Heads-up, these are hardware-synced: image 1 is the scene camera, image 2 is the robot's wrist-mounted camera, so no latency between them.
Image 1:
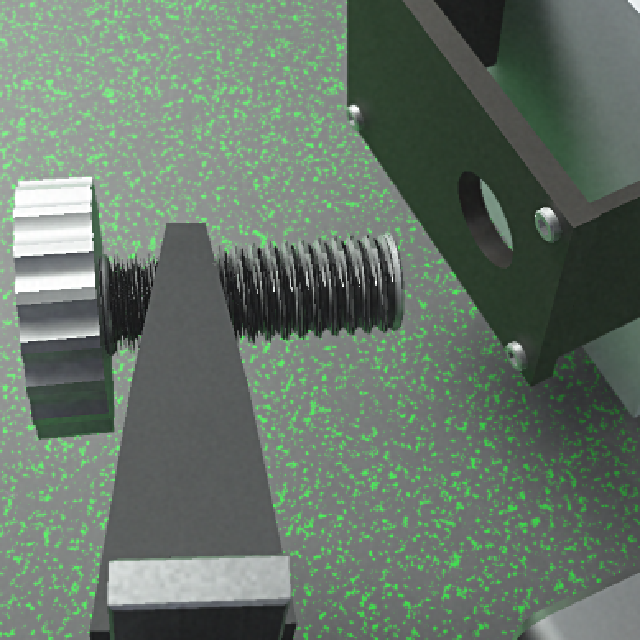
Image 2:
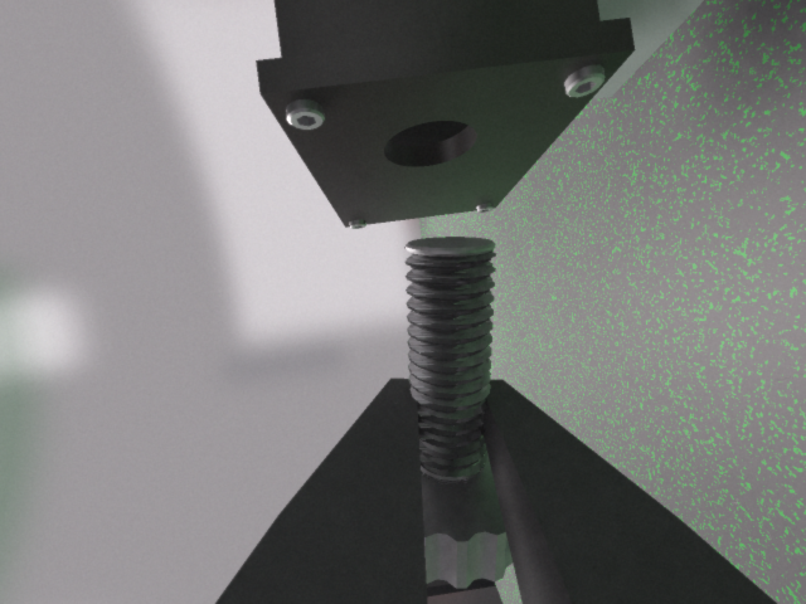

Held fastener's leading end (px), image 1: [394, 281]
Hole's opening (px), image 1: [484, 220]
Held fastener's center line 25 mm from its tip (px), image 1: [266, 292]
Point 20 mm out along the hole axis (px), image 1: [397, 258]
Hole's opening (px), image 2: [429, 146]
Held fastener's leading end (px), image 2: [449, 241]
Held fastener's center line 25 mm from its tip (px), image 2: [449, 348]
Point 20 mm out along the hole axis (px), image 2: [442, 233]
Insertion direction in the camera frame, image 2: [-0.14, -0.99, 0.02]
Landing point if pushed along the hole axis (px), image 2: [435, 137]
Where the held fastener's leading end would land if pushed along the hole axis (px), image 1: [494, 236]
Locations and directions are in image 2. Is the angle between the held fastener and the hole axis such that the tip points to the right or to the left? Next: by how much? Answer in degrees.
8.1 degrees right
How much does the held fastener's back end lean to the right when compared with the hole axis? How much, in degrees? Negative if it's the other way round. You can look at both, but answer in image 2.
-8.1
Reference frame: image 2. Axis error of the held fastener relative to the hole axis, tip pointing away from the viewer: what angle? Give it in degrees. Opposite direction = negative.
-18.1
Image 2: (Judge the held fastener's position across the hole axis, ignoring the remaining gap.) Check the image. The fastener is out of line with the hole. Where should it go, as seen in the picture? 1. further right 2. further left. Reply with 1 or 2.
2
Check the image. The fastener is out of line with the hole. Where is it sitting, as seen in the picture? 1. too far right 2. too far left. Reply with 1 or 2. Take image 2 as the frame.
1
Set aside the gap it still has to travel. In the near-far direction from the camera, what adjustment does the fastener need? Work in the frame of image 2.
Move it farther from the camera.
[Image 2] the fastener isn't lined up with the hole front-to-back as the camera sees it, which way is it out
forward, toward the camera
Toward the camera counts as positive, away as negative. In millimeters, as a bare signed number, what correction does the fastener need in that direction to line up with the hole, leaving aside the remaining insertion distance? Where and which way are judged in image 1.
-1.1
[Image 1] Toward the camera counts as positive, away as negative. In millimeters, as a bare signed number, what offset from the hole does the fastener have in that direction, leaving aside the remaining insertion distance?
1.1
